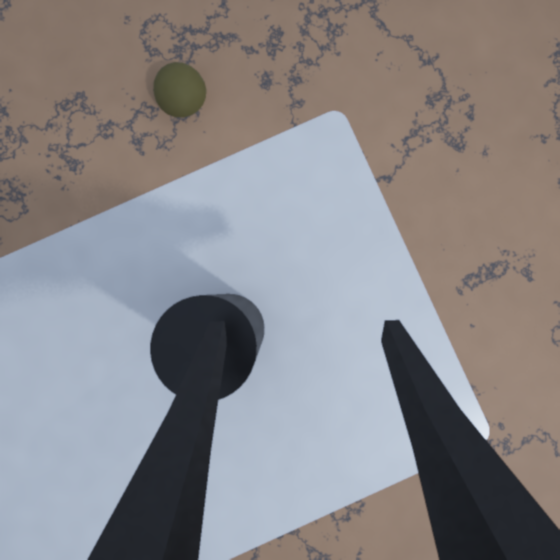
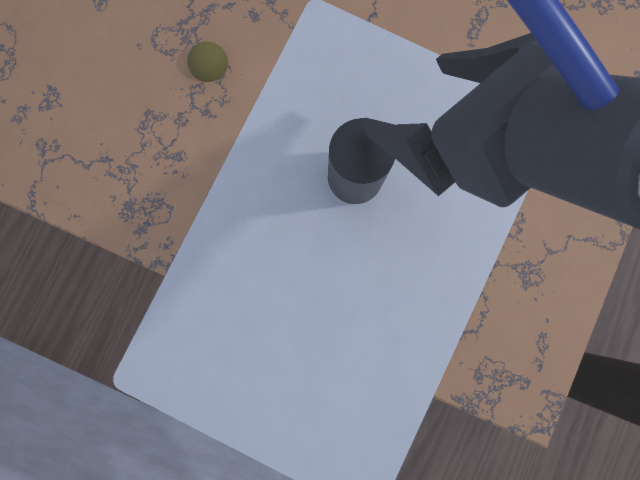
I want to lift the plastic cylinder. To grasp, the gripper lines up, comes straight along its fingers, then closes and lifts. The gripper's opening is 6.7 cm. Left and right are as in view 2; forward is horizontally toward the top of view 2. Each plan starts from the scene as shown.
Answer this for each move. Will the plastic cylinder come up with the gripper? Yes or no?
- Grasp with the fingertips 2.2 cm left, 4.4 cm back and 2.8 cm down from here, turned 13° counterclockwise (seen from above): Yes
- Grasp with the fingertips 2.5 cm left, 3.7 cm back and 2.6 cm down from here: Yes
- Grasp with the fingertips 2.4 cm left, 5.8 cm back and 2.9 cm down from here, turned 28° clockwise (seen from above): No
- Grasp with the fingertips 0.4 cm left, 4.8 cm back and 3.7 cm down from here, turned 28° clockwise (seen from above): No
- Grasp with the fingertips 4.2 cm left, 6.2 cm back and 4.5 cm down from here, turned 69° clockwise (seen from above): No
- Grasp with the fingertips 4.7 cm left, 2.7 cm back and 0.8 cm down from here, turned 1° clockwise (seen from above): No
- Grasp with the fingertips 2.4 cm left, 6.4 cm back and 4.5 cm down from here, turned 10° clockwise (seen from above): No
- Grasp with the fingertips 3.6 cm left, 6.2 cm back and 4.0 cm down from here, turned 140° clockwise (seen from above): No
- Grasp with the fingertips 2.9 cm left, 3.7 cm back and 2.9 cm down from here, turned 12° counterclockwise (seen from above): Yes
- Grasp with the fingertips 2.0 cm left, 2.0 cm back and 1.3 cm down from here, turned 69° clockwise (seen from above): No
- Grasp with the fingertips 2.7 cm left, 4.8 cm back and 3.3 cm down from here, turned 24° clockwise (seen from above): Yes
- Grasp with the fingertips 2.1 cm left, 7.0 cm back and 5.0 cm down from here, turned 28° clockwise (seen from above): No
